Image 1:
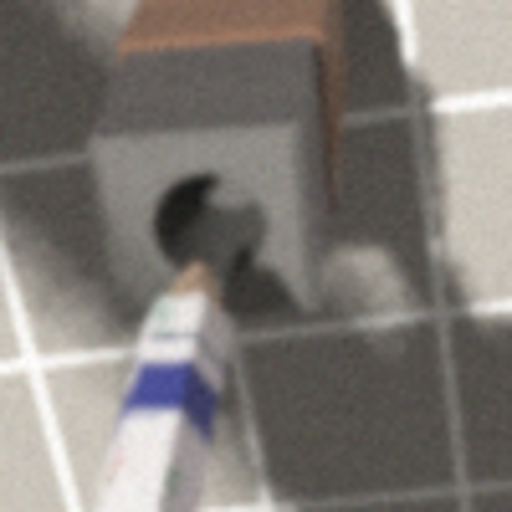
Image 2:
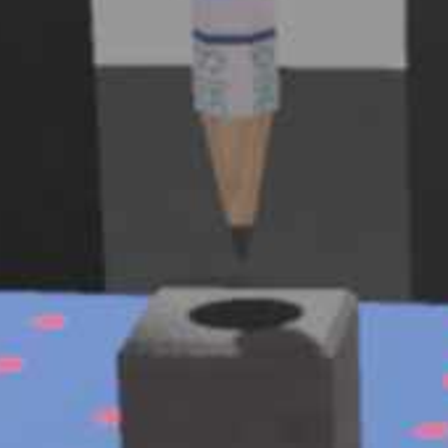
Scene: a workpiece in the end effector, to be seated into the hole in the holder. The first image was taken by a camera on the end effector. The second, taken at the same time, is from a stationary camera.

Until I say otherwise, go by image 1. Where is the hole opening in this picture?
(209, 227)

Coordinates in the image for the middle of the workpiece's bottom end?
(203, 258)

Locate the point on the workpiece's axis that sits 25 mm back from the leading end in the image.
(181, 354)

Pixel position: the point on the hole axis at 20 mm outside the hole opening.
(193, 297)

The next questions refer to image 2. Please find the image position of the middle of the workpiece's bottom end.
(241, 259)

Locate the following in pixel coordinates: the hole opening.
(245, 313)

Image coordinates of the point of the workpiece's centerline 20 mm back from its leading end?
(236, 104)

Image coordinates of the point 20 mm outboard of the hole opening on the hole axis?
(240, 161)

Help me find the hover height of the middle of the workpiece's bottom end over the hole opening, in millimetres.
7.5

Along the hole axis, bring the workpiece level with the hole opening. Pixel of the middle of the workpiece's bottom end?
(243, 315)

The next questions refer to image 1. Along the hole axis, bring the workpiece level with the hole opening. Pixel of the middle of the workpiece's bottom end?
(209, 233)

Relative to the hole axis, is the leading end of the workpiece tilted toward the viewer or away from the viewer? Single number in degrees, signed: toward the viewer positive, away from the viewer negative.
0
